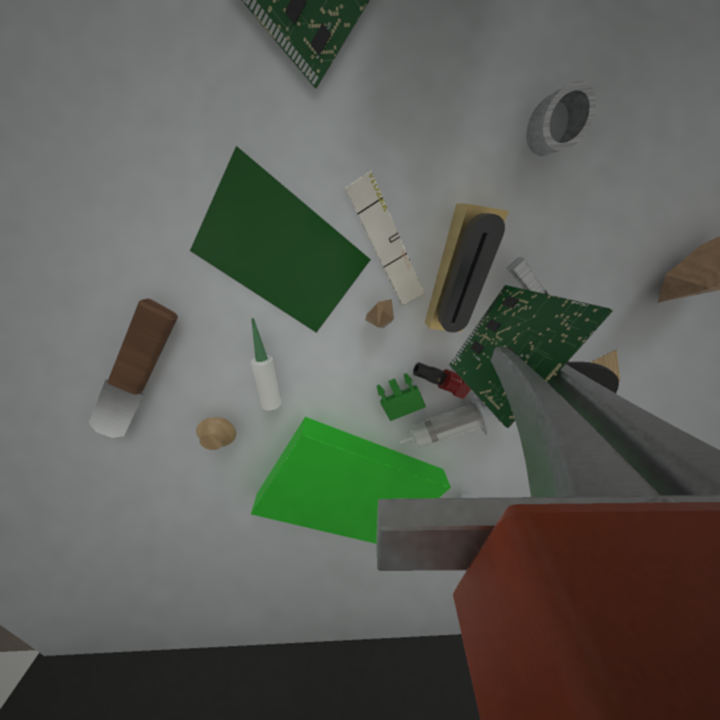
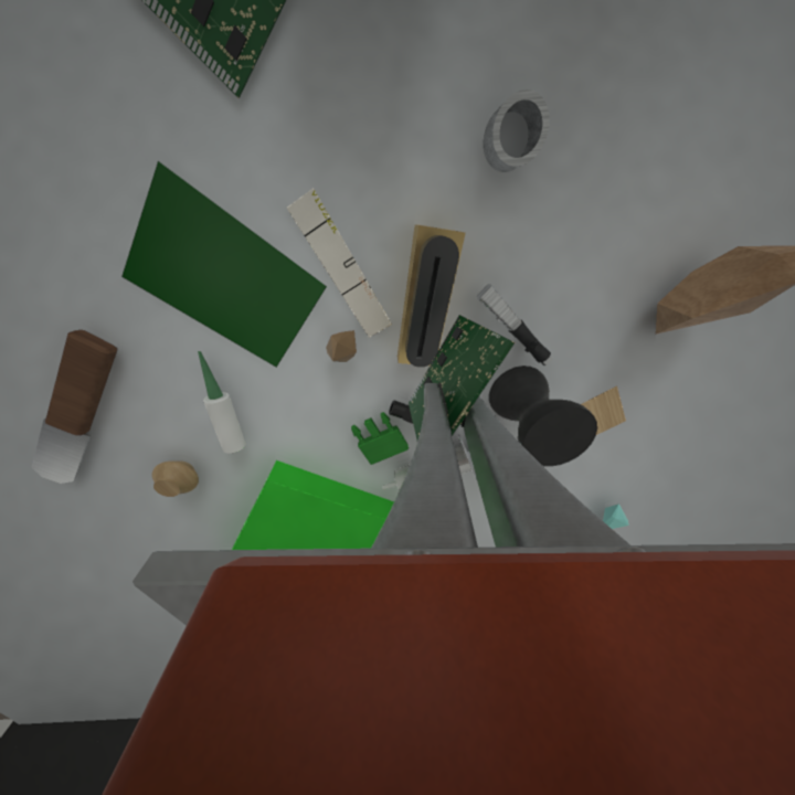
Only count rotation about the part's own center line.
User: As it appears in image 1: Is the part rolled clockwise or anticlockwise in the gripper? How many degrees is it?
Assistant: clockwise, 29°
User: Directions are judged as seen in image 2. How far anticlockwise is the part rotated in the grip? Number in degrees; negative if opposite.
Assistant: -29
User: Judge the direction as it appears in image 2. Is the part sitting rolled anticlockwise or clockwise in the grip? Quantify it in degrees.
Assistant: clockwise, 29°
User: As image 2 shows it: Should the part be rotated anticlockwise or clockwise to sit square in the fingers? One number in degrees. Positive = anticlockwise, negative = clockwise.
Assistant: 29
